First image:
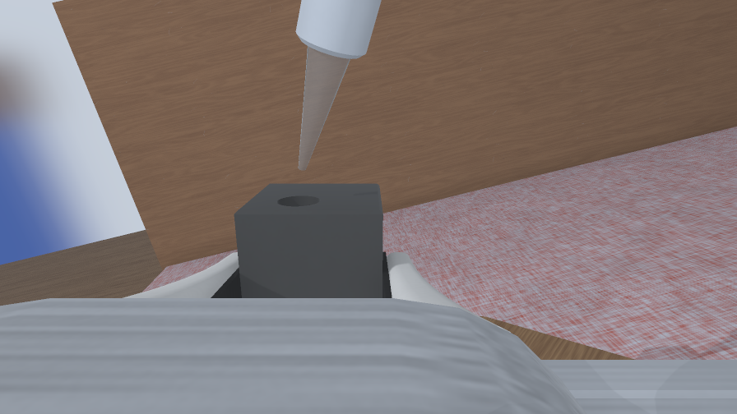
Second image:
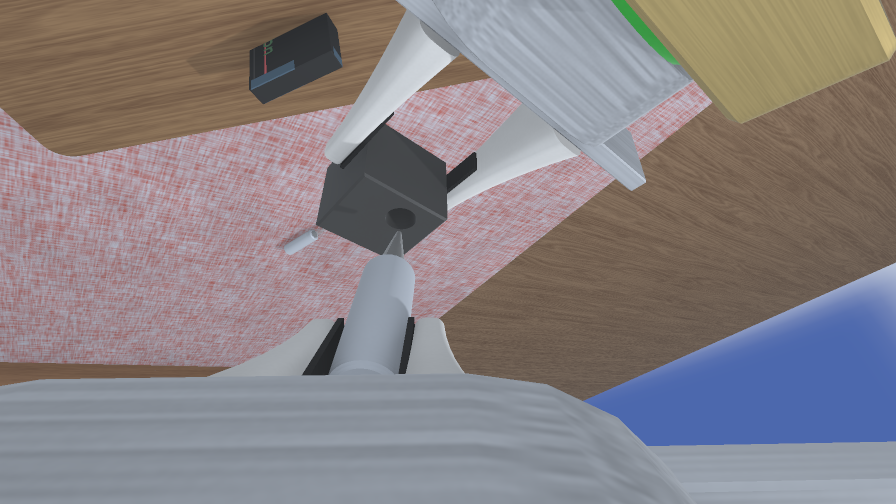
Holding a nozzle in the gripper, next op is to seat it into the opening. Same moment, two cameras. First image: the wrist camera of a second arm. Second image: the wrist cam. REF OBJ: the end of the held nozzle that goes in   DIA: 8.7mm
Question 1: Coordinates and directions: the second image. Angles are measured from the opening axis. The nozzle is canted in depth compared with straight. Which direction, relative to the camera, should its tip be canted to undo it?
Toward the camera

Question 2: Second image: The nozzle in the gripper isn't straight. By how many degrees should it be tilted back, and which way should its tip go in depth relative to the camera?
25°, tip toward the camera

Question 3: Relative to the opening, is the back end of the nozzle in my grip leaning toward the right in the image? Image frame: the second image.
No

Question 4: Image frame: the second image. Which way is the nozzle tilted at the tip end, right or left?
Right

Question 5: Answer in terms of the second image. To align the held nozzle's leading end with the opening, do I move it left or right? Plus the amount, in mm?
0 mm

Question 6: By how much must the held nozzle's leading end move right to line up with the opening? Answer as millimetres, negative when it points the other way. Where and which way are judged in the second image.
0

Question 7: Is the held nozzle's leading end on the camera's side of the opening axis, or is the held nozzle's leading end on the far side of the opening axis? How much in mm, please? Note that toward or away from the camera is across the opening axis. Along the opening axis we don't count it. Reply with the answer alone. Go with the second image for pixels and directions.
2 mm to the camera's side

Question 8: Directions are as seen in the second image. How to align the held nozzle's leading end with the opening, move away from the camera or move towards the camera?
away
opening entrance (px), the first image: (298, 200)
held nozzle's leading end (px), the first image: (302, 168)
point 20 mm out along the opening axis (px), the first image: (294, 115)
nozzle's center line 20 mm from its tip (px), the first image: (321, 85)
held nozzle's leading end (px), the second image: (398, 233)
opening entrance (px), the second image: (400, 218)
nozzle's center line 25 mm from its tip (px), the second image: (390, 271)
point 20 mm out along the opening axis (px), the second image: (398, 267)
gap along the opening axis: 8 mm
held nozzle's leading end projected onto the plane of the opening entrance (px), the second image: (399, 214)
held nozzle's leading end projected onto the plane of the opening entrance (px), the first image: (303, 202)

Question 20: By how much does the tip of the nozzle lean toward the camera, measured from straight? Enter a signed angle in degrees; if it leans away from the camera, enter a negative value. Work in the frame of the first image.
-22°

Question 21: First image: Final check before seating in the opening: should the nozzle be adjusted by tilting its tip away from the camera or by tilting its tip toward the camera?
It should be adjusted by tilting its tip 22° toward the camera.
